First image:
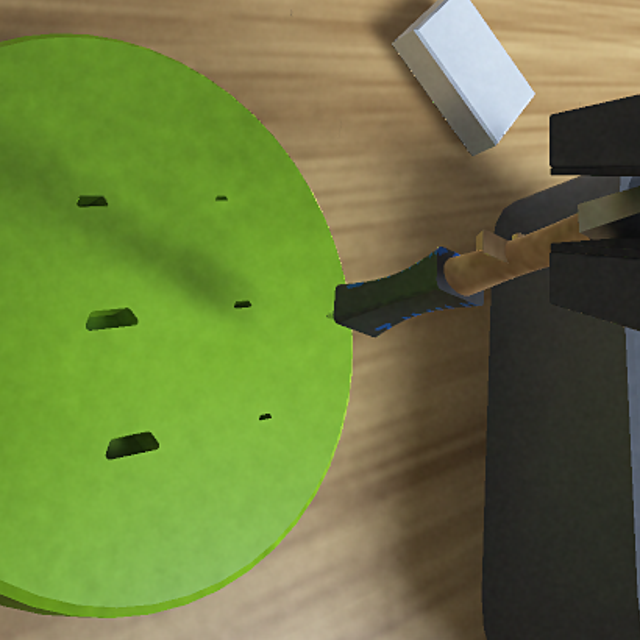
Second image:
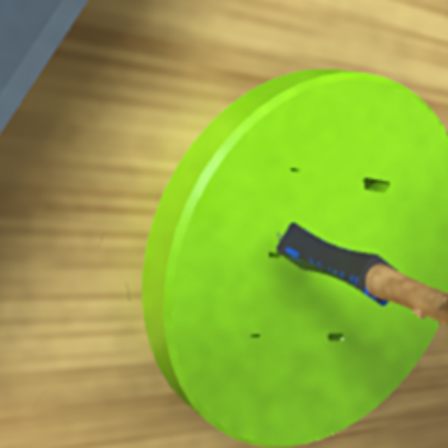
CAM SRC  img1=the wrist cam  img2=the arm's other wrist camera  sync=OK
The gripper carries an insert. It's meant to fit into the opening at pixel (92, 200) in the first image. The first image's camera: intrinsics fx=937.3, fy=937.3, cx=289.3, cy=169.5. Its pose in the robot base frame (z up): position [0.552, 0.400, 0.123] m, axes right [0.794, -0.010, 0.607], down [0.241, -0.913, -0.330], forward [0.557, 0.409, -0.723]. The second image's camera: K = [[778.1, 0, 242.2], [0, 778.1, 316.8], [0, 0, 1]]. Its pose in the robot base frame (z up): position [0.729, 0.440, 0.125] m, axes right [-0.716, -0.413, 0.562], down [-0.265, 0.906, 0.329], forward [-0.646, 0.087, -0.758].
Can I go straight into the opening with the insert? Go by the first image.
Not yet. Roll the insert 22° counterclockwise, as seen from its tail end. Move the insert 30.0 mm up in the image and 22.5 mm towards the camera. Then slide it straight in.
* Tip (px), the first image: (336, 318)
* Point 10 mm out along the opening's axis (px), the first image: (126, 177)
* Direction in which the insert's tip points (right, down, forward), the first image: [-0.61, 0.33, 0.72]
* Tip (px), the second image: (282, 239)
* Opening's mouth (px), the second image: (335, 337)
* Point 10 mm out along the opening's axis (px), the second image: (367, 354)
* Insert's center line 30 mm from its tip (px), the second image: (405, 291)
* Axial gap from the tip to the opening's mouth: 10.9 mm
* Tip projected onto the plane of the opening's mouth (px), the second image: (247, 224)
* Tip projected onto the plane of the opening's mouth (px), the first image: (291, 333)

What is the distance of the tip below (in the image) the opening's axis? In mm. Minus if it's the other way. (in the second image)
-12.6

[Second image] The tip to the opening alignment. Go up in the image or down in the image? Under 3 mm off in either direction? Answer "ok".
Down
